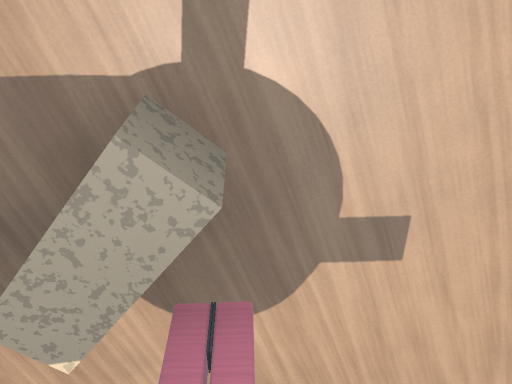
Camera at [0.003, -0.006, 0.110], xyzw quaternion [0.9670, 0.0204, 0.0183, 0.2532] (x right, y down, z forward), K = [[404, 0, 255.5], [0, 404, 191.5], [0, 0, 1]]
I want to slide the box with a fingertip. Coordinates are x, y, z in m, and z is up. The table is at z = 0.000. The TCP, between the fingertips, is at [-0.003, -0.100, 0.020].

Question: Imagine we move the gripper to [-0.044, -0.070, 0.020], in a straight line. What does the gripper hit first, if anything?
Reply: The box
